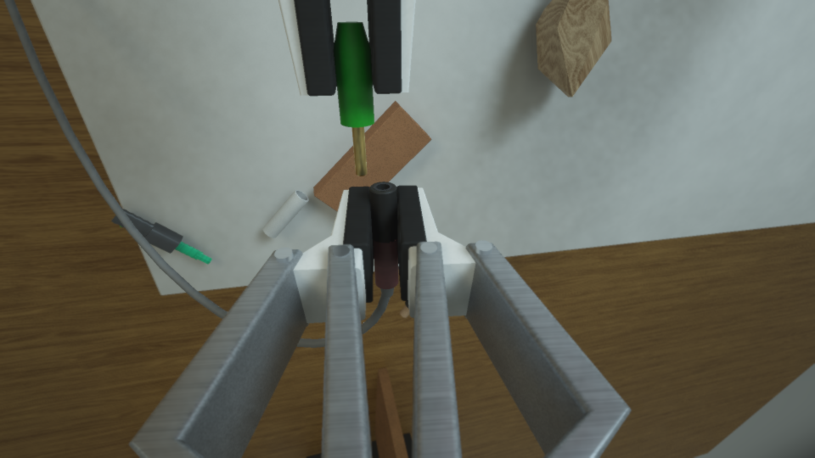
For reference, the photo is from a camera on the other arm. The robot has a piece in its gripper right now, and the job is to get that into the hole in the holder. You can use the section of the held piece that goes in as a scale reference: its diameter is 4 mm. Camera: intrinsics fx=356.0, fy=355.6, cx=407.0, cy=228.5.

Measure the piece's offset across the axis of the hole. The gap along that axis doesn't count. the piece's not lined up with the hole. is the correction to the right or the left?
to the right
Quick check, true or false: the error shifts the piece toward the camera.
False
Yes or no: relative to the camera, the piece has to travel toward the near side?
Yes
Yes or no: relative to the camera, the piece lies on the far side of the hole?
Yes
